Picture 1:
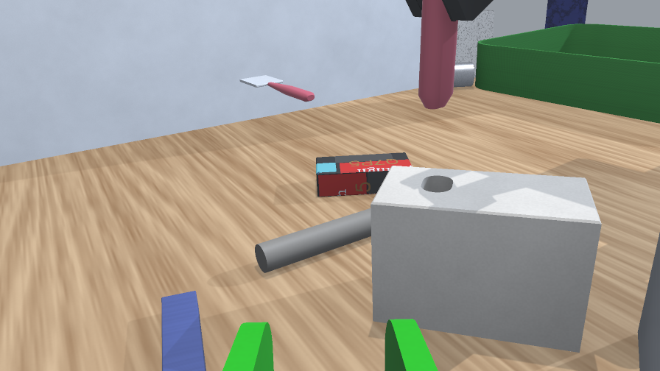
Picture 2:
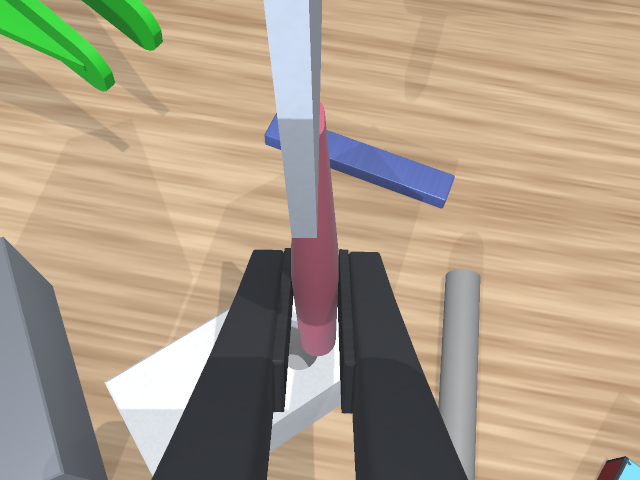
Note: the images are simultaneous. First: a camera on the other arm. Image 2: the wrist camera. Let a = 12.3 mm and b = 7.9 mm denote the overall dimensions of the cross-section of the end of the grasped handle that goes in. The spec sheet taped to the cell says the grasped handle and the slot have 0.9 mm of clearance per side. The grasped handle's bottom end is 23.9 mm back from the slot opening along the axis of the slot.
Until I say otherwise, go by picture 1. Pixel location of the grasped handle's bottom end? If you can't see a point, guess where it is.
x=435, y=106

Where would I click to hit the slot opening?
x=437, y=183

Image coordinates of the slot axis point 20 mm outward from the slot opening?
x=439, y=124

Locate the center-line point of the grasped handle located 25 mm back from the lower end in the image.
x=439, y=25

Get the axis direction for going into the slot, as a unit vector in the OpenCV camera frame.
[0.05, 0.92, 0.39]

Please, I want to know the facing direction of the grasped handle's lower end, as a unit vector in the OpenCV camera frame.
[0.03, 0.90, 0.42]

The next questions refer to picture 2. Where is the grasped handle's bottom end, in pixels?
x=318, y=334

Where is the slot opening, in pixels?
x=294, y=344

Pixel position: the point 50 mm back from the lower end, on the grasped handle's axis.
x=313, y=235

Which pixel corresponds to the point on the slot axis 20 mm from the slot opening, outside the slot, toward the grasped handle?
x=294, y=321

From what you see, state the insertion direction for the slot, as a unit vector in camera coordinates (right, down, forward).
[-0.03, 0.43, 0.90]

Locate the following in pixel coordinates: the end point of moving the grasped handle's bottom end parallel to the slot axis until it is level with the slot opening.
x=315, y=361

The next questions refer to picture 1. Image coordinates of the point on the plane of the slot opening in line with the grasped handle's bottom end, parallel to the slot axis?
x=432, y=175

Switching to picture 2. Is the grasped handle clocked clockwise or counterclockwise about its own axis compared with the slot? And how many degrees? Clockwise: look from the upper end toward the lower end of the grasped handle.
Clockwise, 35°

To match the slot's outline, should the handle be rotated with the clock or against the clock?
against

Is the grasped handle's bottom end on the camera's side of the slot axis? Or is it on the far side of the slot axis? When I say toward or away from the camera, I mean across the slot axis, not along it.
Camera's side

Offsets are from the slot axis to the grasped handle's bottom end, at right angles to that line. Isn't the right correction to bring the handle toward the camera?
No

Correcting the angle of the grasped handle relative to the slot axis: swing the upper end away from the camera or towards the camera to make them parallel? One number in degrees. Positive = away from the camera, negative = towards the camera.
-1

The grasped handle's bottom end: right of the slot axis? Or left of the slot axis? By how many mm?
Right, 6 mm

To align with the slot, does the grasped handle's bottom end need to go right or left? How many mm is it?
Left, 6 mm

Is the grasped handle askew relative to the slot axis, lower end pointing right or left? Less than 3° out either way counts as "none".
none

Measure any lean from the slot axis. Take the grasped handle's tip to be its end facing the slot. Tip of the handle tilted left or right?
Right

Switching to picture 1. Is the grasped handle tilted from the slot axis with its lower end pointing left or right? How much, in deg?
Left, 1°
